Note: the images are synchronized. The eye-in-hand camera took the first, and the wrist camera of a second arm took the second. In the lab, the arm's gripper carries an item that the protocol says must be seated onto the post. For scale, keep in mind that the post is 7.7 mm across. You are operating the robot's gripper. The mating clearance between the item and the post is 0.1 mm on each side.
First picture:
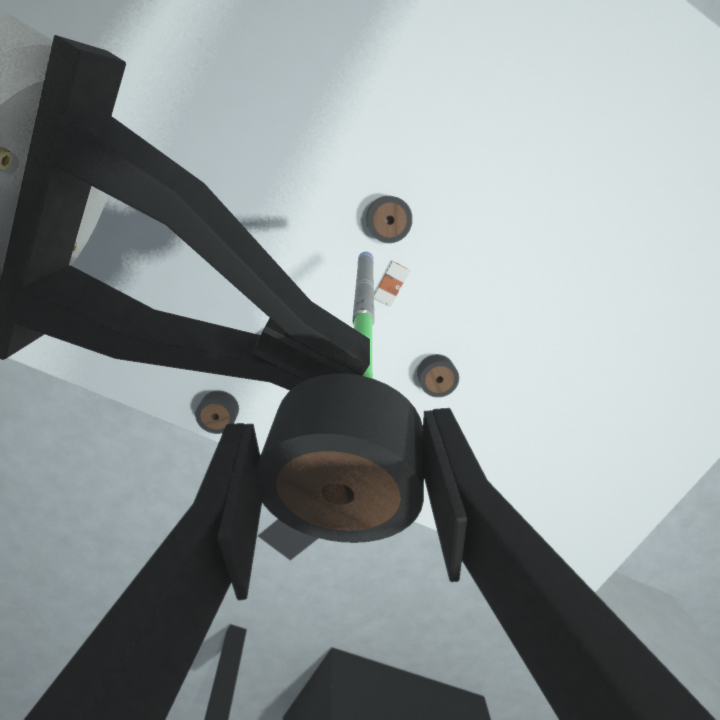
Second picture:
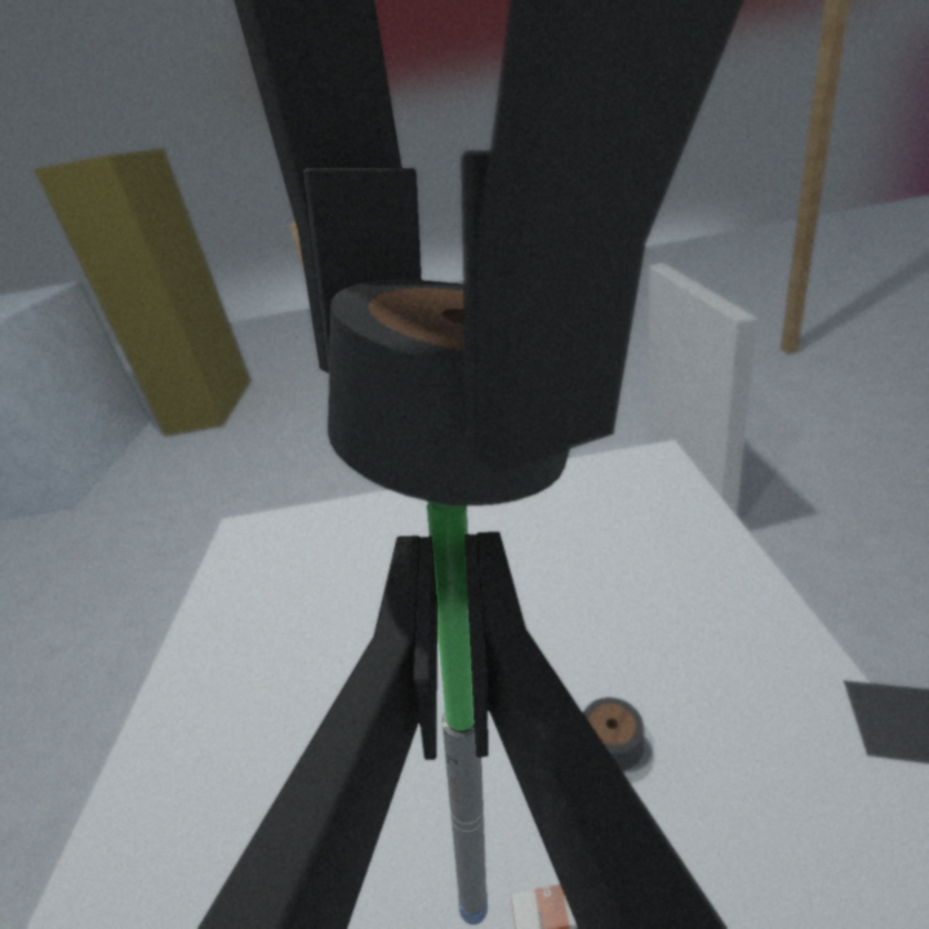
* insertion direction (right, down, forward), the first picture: [0.02, -0.45, 0.89]

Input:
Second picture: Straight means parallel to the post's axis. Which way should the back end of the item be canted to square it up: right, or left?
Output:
It should be canted left.

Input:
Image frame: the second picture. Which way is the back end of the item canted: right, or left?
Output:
It's canted right.
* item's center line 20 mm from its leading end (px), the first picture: (338, 490)

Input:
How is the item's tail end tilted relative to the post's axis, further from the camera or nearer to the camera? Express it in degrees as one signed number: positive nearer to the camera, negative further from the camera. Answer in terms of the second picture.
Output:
0
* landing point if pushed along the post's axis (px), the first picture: (351, 400)

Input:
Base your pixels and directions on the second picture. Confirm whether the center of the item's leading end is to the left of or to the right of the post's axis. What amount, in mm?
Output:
right, 1 mm

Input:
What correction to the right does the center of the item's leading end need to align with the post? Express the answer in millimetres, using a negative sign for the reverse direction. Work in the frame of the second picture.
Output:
-1
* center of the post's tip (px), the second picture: (446, 502)
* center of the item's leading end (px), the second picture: (448, 439)

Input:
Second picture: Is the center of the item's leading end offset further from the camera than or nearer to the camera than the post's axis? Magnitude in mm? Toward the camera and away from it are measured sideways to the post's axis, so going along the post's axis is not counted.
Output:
nearer, 2 mm
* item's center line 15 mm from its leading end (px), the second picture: (461, 355)
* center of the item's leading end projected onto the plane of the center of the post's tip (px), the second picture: (452, 509)
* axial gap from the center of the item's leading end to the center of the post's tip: 15 mm
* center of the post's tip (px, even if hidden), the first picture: (360, 401)
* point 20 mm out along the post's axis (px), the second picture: (440, 404)
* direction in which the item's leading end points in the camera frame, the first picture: [0.11, -0.59, 0.80]
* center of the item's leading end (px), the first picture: (349, 429)

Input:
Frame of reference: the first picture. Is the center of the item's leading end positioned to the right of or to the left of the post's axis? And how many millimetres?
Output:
left, 3 mm

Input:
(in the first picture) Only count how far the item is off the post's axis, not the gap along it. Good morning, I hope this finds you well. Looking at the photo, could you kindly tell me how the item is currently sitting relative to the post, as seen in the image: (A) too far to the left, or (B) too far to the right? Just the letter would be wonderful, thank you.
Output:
A
